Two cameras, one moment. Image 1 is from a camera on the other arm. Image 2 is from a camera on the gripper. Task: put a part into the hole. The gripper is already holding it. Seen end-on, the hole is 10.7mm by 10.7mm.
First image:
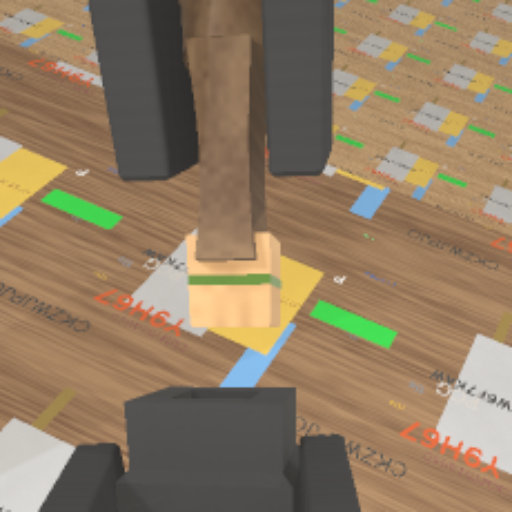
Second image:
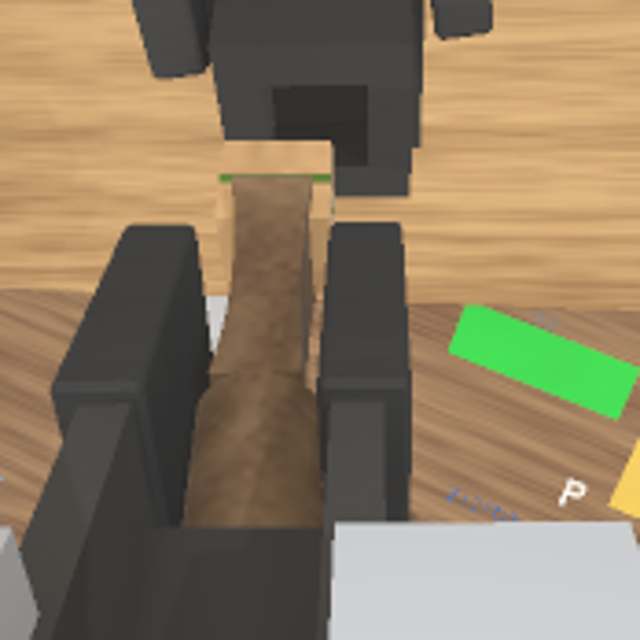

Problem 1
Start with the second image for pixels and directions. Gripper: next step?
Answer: Move the part 3.3 mm to the right and 0.8 mm further from the camera. Then slide it straight in.
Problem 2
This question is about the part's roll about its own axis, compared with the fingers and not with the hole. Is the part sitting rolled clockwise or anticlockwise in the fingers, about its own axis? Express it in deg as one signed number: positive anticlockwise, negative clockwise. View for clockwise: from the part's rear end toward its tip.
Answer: -0.9
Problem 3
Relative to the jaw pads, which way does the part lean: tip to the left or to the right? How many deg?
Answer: 0.0°
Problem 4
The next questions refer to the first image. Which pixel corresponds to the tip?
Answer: (238, 327)
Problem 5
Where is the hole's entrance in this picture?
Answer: (219, 394)
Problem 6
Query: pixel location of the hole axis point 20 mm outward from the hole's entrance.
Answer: (213, 237)
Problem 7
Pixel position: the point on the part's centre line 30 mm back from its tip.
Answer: (231, 57)
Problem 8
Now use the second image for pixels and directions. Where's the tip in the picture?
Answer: (282, 178)
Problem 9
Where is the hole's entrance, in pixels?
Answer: (317, 128)
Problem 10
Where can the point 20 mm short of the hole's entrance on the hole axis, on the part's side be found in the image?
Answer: (311, 269)
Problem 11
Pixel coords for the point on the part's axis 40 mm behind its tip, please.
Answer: (255, 548)
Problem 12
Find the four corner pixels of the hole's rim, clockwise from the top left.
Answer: (261, 86), (367, 84), (368, 166), (271, 167)
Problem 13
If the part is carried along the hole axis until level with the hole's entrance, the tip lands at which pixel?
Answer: (286, 119)
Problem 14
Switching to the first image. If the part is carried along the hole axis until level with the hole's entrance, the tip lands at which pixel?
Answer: (239, 395)
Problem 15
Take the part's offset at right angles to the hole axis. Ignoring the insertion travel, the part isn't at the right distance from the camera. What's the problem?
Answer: It's too close to the camera.
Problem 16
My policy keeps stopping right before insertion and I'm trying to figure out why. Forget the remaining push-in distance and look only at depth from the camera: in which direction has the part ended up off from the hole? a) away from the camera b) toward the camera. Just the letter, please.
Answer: b
